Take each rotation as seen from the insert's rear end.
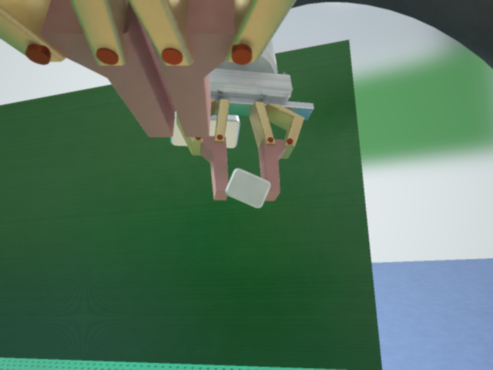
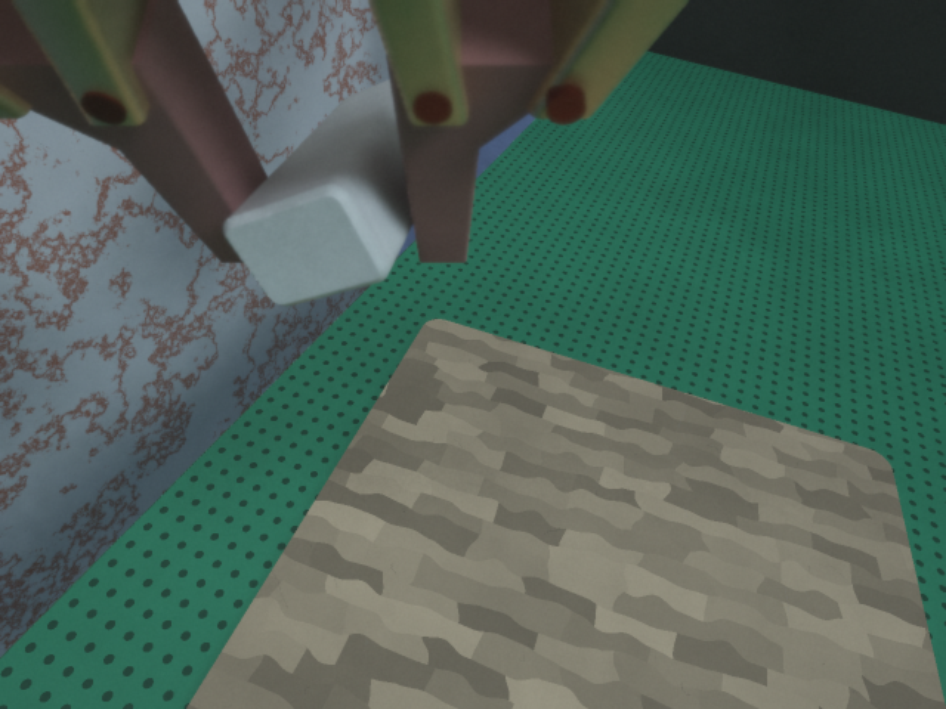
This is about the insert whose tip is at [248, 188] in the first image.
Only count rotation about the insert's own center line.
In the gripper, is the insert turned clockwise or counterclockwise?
counterclockwise
